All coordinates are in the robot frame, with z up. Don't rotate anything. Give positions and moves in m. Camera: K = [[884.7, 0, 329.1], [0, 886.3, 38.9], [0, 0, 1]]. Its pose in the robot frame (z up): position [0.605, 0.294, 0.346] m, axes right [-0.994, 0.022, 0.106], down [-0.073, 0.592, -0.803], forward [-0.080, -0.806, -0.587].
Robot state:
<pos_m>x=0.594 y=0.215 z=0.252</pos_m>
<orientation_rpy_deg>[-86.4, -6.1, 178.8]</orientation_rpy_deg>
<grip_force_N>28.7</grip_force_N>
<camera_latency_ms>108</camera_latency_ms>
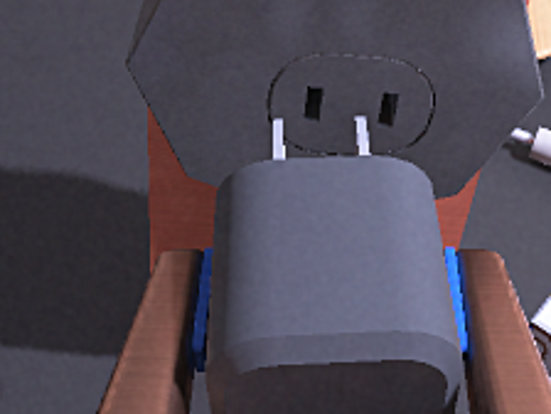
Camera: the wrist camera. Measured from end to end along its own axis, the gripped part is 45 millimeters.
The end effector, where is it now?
x=0.594 y=0.215 z=0.252
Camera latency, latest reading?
108 ms
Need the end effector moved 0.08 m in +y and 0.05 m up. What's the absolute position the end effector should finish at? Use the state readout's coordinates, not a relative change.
x=0.594 y=0.295 z=0.302
